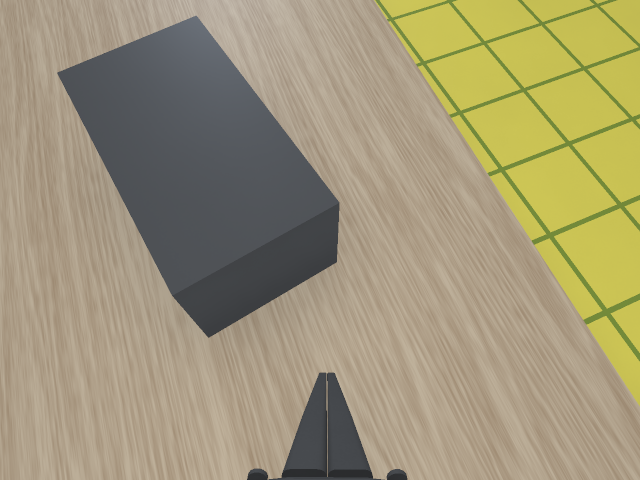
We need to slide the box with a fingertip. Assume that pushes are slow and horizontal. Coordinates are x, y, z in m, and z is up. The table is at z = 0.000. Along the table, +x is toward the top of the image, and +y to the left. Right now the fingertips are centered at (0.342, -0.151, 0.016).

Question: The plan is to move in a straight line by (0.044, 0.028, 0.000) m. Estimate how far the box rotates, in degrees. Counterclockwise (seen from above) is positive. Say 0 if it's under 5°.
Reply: 0
